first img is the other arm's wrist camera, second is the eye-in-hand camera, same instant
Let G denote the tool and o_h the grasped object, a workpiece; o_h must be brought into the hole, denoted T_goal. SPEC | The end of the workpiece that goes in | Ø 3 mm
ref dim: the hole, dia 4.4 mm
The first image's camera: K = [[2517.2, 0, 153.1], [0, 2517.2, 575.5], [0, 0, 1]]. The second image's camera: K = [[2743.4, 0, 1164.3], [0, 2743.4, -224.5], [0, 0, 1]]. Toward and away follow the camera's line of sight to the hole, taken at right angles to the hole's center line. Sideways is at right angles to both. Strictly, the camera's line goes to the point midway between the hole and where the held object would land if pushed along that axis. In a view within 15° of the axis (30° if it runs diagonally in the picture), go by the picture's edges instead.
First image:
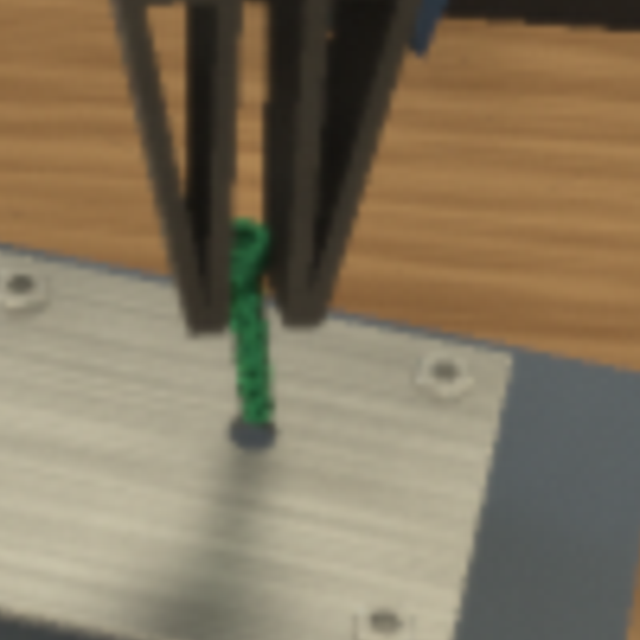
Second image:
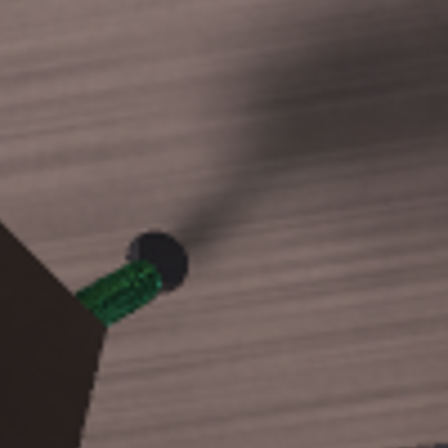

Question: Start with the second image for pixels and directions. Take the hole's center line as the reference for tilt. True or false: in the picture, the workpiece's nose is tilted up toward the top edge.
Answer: False
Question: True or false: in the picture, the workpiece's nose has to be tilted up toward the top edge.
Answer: True
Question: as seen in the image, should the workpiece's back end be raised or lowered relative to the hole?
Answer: it should be lowered.
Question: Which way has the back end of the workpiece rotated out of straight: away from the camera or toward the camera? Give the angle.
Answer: Toward the camera, 9°
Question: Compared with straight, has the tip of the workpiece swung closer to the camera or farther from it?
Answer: farther
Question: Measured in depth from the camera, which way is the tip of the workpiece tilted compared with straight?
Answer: Away from the camera
